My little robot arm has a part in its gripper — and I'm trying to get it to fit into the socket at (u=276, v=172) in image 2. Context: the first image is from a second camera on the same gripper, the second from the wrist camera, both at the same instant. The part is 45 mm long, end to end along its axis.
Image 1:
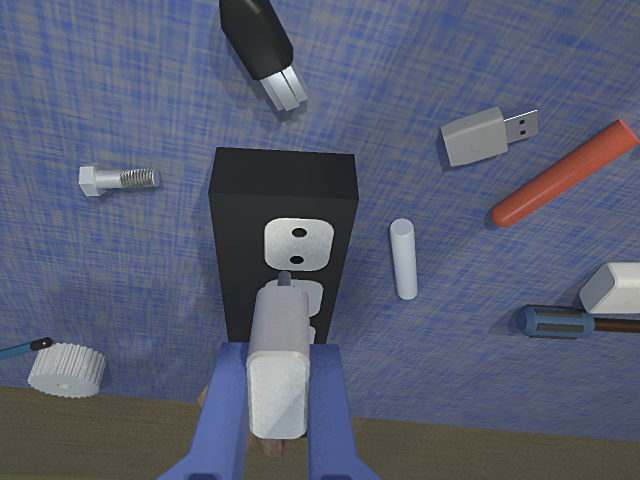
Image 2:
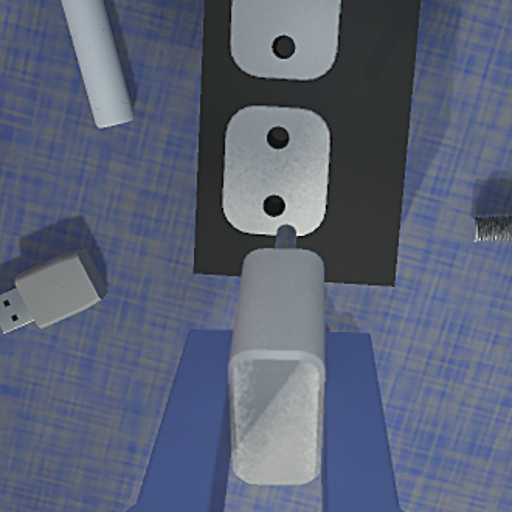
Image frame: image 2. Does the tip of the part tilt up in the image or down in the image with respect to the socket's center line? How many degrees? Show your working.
Tip at (286, 264)
30 mm back along its center line: (280, 361)
If it were straight, that would be at (279, 313)
The difference has a component of 51.9 px down in the image
At about 4.94 px/mm, that's 51.9 / 4.94 = 10.5 mm
Its tail end leans asin(10.5 / 30) = 20° that way, so its tip points up in the image
Answer: up, 20 degrees
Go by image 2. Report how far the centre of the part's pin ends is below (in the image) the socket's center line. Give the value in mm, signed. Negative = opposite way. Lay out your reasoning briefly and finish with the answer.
Tip at (286, 264), socket at (276, 172)
Gap along the axis ≈ 34.5 mm
Pushed straight in, it lands at (292, 226)
Its miss has a component of 54.2 px down in the image
Scale that way ≈ 3.53 px/mm
Offset = 54.2 / 3.53 = 15.4 mm
Answer: 15.4
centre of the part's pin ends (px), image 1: (284, 296)
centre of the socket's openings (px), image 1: (298, 246)
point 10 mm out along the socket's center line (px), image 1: (297, 265)
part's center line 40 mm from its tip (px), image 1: (279, 385)
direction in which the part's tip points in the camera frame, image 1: [0.00, -0.51, 0.86]
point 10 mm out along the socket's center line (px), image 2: (273, 179)
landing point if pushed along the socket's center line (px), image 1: (286, 223)
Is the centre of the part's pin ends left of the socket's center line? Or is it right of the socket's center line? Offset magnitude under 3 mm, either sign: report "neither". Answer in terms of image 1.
left
